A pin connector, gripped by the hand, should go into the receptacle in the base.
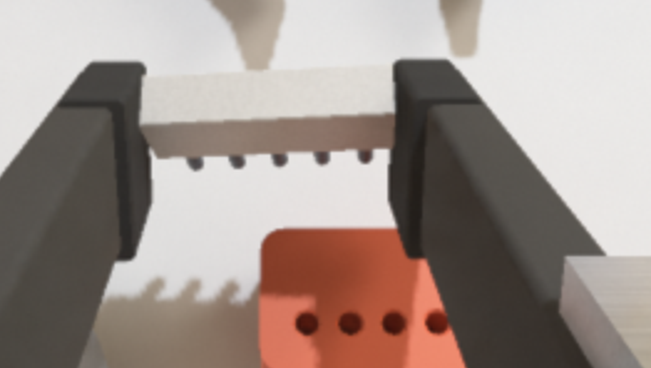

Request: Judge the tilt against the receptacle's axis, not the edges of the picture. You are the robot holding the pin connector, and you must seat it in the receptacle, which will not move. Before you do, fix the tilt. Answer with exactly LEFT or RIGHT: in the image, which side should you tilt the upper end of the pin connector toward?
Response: RIGHT
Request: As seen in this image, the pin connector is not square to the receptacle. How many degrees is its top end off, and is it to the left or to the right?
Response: 5 degrees, to the left
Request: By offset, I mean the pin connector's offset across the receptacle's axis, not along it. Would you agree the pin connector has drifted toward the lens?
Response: No
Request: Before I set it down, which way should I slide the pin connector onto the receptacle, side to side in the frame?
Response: Right
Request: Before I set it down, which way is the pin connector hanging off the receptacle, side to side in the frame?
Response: Left
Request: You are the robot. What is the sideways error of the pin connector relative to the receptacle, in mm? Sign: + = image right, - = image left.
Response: -27.0 mm
